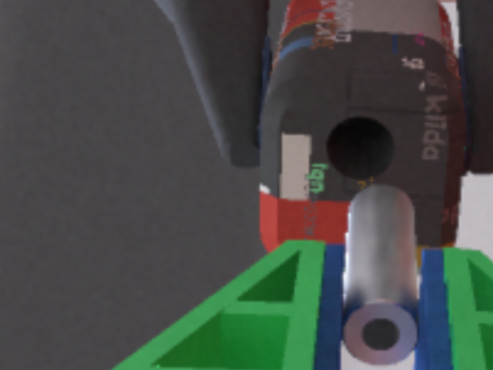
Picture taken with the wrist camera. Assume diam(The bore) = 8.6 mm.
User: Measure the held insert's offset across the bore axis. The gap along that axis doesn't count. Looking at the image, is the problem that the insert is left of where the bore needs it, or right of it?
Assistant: It's right of it.
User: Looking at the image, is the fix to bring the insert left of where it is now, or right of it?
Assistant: The fix is to bring it left.
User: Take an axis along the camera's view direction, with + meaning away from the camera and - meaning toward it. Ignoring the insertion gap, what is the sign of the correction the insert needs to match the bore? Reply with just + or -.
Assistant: -
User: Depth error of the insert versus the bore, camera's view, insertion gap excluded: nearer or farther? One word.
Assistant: farther
